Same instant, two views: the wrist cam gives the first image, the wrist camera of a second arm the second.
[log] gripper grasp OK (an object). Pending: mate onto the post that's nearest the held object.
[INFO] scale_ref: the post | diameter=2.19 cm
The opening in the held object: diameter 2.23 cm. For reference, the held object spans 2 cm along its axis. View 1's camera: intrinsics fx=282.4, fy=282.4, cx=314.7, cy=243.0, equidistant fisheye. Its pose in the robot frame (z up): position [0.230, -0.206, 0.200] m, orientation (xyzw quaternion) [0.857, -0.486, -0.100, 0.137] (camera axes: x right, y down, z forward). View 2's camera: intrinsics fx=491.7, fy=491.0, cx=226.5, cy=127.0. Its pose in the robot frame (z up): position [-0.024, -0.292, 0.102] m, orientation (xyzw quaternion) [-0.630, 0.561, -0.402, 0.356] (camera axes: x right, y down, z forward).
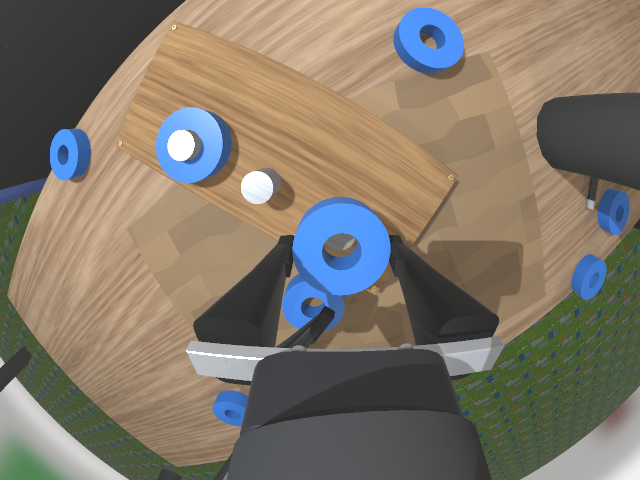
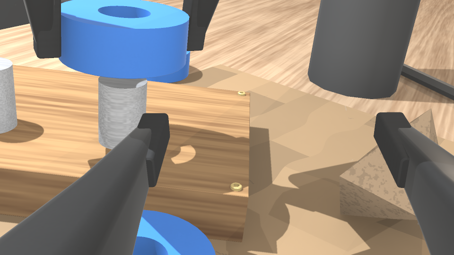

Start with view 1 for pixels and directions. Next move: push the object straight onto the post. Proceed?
Yes. It's lined up and straight, so guide it straight on.
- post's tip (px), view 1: [339, 235]
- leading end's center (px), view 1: [340, 240]
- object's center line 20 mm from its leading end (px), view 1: [341, 251]
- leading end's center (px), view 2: [123, 57]
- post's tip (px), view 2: [123, 79]
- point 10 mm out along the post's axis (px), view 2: [123, 58]
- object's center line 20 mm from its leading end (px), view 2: [124, 12]
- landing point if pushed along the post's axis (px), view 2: [123, 79]
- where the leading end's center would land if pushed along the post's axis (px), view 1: [339, 235]
